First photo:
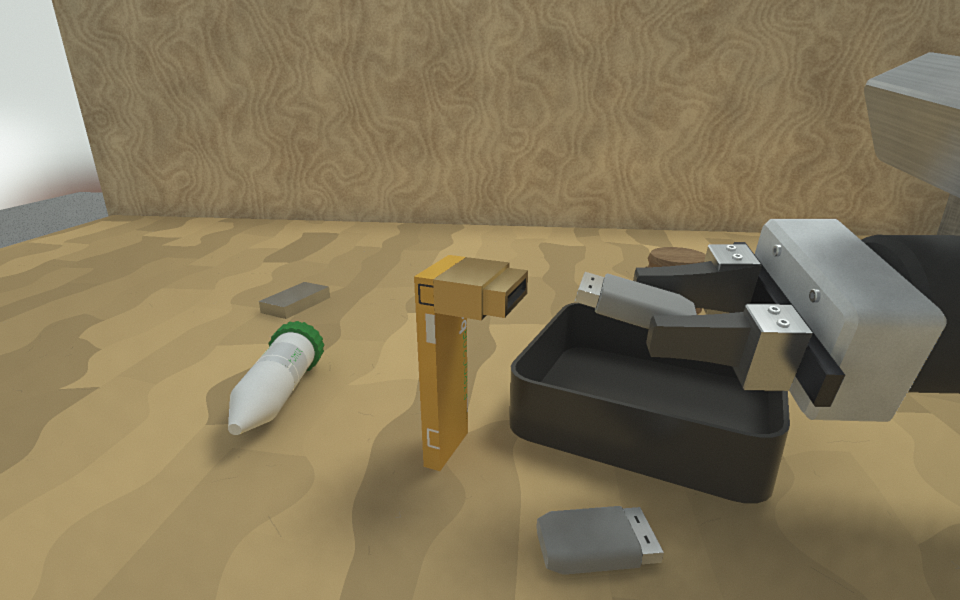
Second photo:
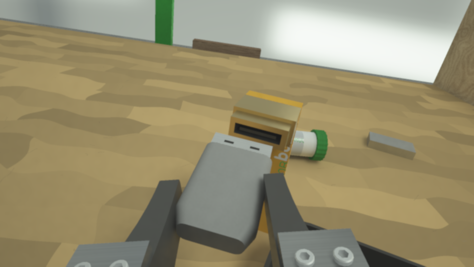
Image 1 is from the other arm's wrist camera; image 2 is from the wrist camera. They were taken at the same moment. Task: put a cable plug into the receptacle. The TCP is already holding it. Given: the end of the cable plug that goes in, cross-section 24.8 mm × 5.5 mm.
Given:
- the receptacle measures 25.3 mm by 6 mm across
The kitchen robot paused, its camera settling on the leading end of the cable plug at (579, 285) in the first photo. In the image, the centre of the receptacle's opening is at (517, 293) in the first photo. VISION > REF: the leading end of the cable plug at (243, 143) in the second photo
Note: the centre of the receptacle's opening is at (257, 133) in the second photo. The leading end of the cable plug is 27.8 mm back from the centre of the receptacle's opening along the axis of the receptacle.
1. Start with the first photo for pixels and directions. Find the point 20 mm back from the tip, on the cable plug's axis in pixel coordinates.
(626, 299)
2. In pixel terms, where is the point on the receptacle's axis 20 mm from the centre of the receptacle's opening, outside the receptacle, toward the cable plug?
(560, 299)
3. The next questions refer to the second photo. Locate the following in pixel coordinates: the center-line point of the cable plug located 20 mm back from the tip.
(231, 176)
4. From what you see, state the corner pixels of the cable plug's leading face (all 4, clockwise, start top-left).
(215, 131), (272, 146), (270, 155), (214, 141)
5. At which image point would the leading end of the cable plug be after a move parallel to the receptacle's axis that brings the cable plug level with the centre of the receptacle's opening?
(259, 120)
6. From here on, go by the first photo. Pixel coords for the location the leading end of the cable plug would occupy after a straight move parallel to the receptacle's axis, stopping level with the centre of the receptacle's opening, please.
(517, 277)
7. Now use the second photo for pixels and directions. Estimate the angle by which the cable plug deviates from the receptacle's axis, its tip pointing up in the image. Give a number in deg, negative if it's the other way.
+13
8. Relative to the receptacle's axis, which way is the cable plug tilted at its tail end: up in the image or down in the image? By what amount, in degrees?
13° down
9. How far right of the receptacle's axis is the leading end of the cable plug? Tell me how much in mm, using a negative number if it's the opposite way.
+1
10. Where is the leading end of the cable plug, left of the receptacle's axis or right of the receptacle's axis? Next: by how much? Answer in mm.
1 mm right
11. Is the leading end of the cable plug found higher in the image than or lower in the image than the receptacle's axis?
Higher
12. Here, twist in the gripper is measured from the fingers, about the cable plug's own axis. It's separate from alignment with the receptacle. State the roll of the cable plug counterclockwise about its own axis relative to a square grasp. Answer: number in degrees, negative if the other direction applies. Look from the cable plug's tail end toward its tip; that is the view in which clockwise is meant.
-11
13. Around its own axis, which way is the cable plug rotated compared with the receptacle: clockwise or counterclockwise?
Clockwise
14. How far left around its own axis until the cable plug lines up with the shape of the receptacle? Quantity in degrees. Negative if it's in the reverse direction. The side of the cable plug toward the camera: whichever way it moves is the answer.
+2
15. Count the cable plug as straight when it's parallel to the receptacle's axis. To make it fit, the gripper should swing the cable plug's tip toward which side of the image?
Right
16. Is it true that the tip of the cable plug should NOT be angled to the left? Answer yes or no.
yes
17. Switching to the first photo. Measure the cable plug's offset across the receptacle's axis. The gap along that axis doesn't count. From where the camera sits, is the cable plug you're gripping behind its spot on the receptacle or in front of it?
In front
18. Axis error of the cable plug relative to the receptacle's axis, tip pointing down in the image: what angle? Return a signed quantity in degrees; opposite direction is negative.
-9
